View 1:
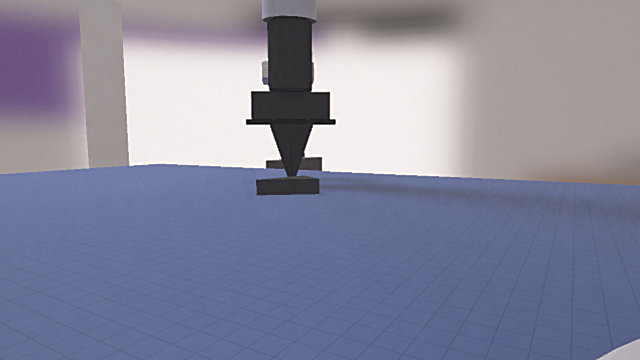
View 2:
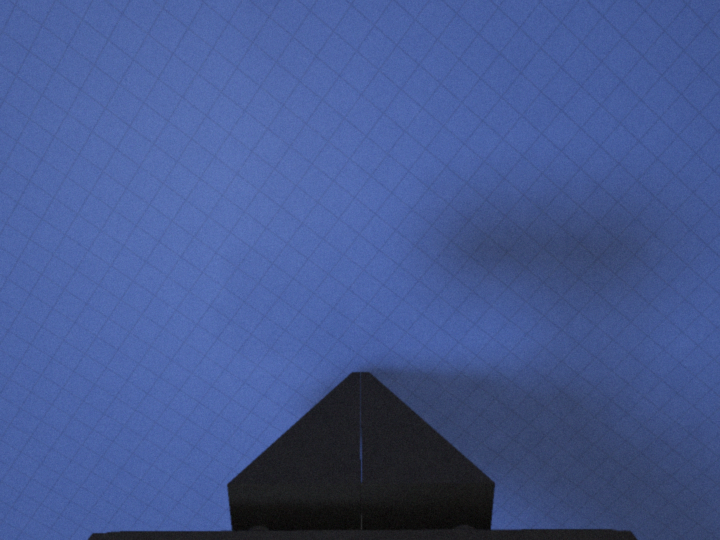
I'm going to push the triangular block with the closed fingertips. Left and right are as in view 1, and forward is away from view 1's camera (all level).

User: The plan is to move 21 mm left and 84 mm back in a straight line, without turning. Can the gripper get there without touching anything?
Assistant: No
